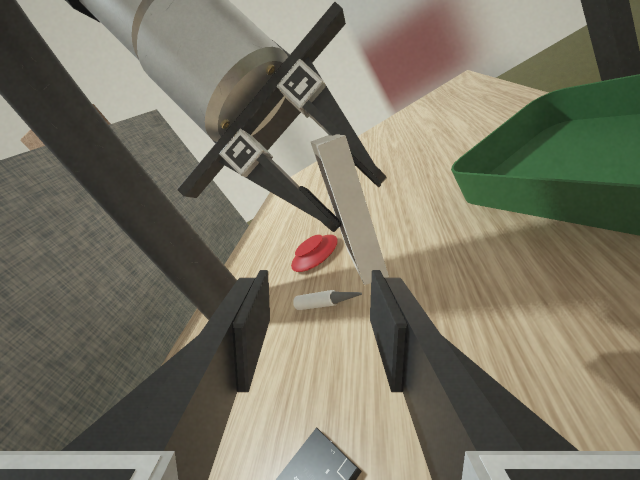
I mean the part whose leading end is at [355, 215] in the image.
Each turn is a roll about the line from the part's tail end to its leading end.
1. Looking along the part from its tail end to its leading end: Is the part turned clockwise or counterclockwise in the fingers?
counterclockwise
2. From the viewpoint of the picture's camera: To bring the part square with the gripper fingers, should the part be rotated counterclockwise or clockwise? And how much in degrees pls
counterclockwise, 28°
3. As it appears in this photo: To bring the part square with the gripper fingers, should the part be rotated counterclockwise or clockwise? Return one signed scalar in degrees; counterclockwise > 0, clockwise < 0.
28
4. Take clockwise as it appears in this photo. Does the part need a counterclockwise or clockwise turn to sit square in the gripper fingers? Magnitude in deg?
counterclockwise, 28°
